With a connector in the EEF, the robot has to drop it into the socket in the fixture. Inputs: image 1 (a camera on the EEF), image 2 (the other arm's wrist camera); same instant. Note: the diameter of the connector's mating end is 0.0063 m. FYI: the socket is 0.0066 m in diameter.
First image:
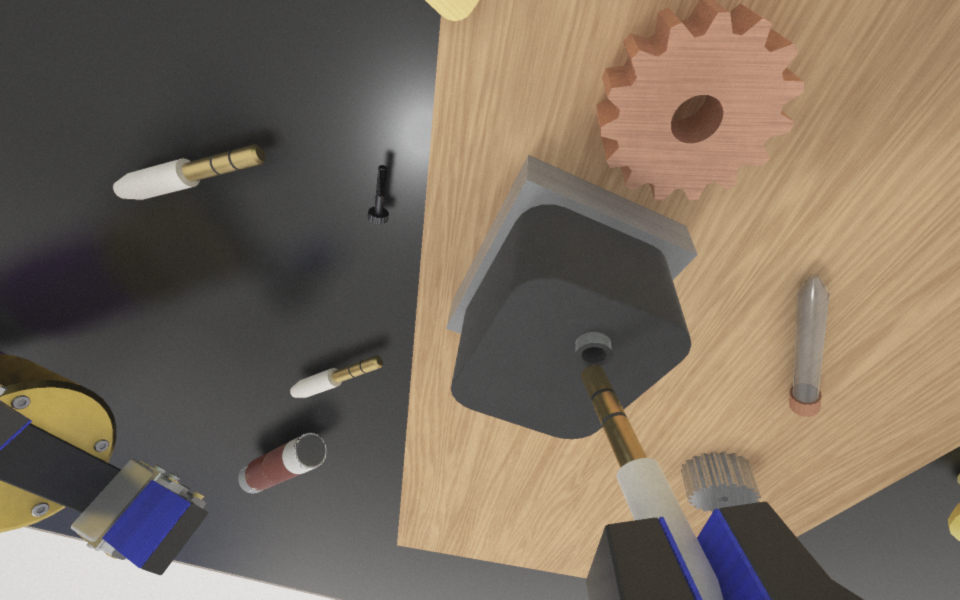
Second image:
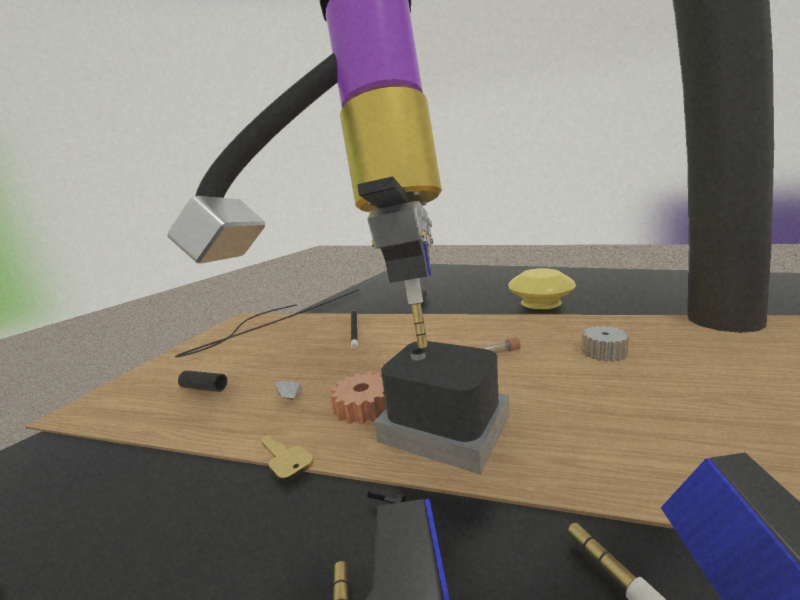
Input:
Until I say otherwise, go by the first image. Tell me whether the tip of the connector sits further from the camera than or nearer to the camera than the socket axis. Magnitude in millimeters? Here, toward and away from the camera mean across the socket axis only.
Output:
4 mm further
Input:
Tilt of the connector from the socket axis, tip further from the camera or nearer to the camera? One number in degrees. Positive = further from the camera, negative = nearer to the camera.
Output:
2
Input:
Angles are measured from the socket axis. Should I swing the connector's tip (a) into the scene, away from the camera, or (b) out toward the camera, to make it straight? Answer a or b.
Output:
b
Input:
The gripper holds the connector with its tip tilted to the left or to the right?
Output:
The tip is tilted to the left.
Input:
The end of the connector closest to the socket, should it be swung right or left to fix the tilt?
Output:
It should be swung right.
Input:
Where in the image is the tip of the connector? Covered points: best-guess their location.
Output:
[591, 371]
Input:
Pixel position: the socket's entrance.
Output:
[593, 355]
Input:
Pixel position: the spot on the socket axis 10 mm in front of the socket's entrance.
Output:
[596, 385]
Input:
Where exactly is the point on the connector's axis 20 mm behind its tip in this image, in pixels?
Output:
[619, 432]
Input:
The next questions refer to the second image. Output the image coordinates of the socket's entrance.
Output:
[417, 351]
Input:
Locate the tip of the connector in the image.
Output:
[423, 348]
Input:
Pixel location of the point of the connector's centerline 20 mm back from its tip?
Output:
[418, 318]
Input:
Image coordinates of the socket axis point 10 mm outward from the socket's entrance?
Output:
[416, 337]
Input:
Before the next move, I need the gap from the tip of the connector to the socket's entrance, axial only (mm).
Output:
2
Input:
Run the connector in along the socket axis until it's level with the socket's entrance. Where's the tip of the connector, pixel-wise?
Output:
[423, 351]
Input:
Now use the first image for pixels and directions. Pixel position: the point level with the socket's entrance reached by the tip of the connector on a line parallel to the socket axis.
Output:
[590, 364]
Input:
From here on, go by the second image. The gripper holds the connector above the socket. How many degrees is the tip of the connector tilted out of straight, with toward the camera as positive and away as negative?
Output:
+15°
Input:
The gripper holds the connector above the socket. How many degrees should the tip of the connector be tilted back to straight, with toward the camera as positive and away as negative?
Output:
-15°
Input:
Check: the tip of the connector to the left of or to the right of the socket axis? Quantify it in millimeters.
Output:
4 mm right
